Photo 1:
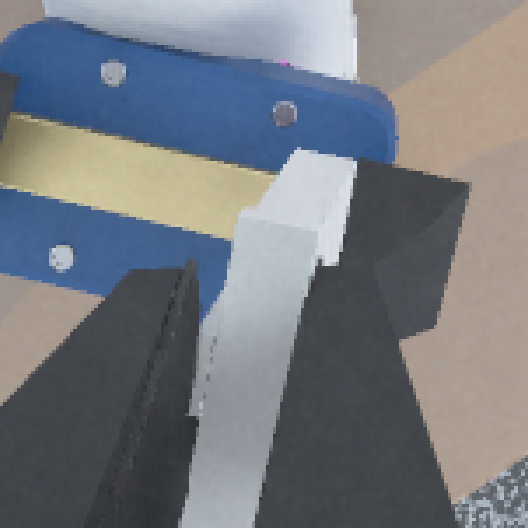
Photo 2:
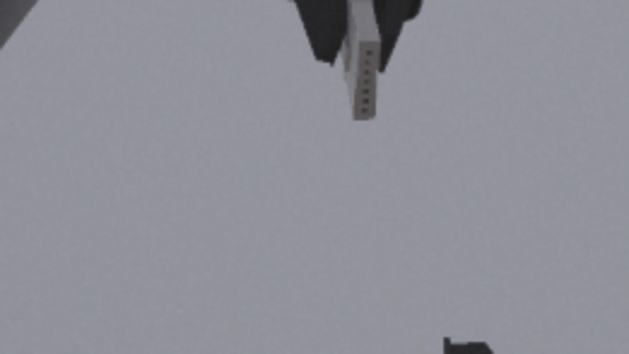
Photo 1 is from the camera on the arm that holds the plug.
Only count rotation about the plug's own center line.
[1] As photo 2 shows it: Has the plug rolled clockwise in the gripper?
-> no
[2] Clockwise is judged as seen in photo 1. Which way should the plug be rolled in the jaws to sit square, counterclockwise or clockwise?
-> counterclockwise
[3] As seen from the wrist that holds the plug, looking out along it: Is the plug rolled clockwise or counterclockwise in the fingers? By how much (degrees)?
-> 12° clockwise
